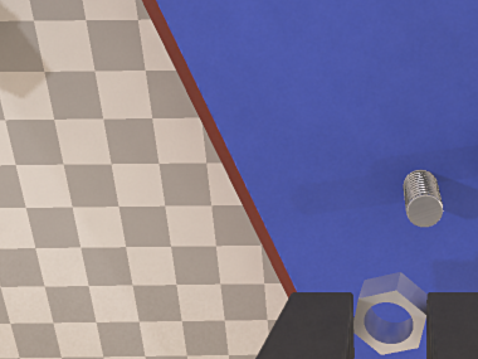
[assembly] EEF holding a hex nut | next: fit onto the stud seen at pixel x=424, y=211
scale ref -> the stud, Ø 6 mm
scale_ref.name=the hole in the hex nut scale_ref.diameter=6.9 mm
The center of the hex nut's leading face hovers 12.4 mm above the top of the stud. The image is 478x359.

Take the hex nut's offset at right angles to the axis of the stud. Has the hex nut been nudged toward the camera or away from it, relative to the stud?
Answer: Away from it
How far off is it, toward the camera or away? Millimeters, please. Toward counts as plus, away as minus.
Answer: -8 mm
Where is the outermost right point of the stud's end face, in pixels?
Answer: (443, 209)
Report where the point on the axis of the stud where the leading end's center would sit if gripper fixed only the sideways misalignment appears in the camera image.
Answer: (432, 251)
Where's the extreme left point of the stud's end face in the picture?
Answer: (406, 213)
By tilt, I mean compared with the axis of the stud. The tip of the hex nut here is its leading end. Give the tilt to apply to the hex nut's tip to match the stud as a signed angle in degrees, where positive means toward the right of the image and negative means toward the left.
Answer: -10°
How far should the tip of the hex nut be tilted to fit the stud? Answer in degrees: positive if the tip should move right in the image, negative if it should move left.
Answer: -10°
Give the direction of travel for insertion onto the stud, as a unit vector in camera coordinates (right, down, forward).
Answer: [-0.01, -0.39, 0.92]
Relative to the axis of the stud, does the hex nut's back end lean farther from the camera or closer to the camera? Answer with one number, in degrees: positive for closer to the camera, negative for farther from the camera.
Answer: 2
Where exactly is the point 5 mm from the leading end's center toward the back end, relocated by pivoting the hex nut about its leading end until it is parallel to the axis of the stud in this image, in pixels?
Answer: (394, 323)
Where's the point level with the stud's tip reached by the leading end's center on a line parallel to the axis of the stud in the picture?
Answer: (390, 258)
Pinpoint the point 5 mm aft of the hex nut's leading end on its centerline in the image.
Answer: (388, 323)
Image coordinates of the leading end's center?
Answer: (393, 302)
